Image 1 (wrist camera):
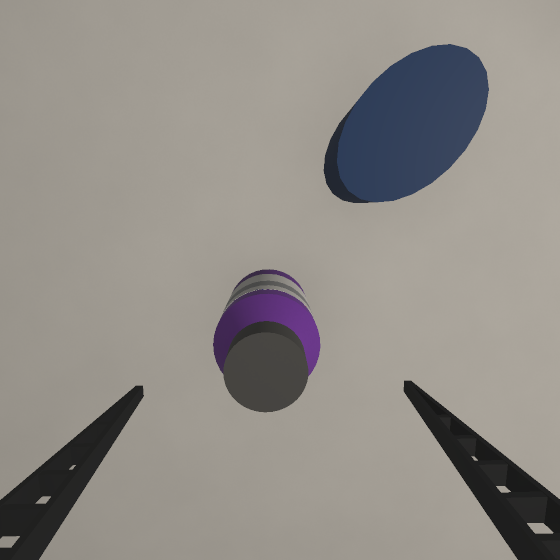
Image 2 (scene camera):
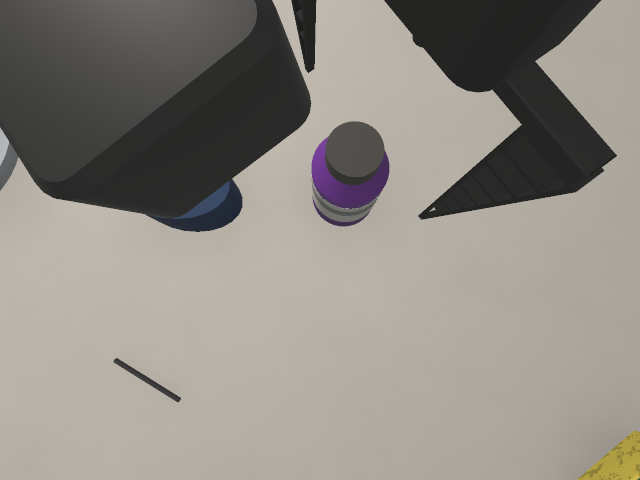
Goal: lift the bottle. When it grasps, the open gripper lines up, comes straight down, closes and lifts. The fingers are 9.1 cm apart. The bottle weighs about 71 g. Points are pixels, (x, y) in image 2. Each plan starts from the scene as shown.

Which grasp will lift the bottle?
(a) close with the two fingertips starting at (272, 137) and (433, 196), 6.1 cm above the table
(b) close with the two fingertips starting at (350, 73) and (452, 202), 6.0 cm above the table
(a)

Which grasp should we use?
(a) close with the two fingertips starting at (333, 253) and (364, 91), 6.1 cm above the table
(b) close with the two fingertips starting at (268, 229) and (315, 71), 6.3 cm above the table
(a)

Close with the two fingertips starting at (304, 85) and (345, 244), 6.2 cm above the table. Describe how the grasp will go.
It slips out as the fingers close.

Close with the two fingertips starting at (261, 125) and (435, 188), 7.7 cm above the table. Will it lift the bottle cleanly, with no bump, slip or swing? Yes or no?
Yes
